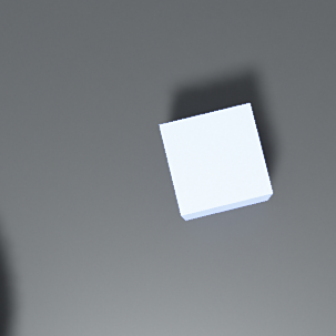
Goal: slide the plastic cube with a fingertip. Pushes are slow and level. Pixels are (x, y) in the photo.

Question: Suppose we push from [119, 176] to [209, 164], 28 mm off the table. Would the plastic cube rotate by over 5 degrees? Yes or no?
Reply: No
